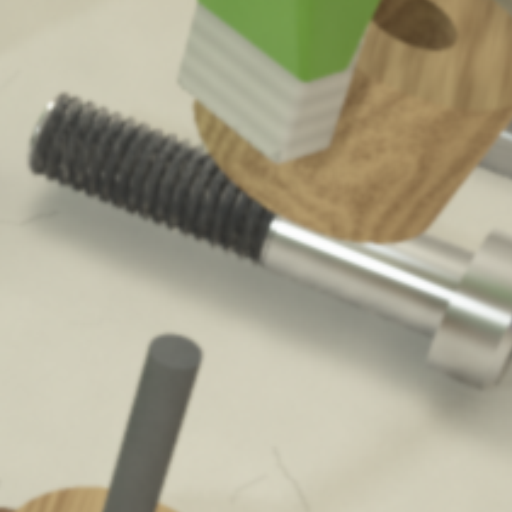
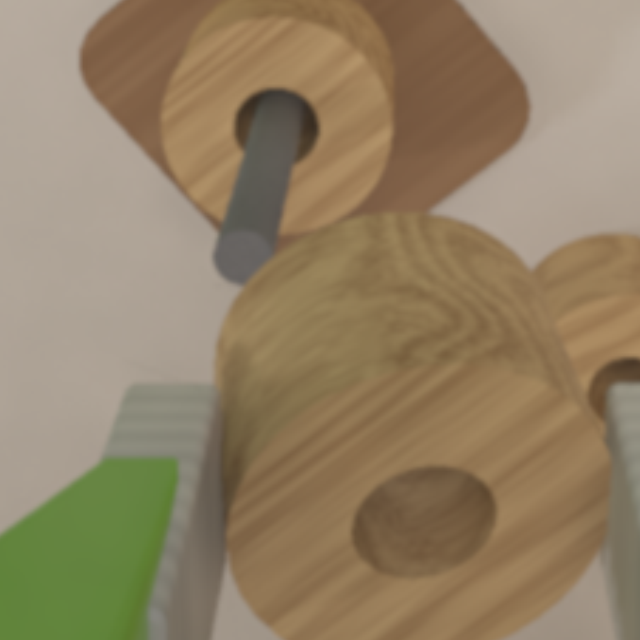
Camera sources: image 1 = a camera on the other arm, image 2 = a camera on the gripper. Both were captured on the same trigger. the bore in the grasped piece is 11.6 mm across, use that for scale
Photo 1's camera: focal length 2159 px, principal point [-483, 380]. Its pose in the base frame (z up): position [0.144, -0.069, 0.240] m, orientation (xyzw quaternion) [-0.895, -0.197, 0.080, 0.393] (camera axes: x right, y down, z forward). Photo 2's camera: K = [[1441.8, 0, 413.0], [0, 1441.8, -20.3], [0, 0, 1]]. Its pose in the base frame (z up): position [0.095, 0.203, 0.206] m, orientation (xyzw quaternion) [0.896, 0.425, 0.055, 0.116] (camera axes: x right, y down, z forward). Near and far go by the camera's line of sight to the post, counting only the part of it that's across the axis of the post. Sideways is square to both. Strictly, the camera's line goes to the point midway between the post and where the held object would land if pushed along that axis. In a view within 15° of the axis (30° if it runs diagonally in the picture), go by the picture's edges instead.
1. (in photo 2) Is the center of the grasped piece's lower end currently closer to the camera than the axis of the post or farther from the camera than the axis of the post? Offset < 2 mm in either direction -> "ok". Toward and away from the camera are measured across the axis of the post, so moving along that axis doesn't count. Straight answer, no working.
Closer
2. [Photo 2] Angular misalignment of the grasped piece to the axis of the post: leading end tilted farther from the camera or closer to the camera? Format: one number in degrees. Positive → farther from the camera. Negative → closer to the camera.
-8
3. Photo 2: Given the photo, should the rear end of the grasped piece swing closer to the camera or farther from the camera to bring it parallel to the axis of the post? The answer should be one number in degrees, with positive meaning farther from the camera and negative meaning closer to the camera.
-8
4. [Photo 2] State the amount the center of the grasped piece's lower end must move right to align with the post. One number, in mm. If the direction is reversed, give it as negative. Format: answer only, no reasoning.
-15.2
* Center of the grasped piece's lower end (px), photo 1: [315, 153]
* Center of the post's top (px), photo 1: [175, 351]
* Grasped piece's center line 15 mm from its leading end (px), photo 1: [381, 56]
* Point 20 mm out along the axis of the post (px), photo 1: [213, 223]
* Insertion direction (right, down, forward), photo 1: [-0.01, 0.73, 0.68]
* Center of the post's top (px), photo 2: [242, 258]
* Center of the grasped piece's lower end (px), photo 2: [384, 353]
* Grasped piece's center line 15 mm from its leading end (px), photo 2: [412, 470]
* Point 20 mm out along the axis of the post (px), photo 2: [218, 351]
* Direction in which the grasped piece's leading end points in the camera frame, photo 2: [-0.17, -0.41, 0.90]
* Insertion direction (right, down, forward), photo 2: [0.00, -0.26, 0.97]
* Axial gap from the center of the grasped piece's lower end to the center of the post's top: 23.9 mm
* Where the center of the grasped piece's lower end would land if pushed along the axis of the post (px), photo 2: [388, 241]
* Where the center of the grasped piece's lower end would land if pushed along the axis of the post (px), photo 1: [265, 305]
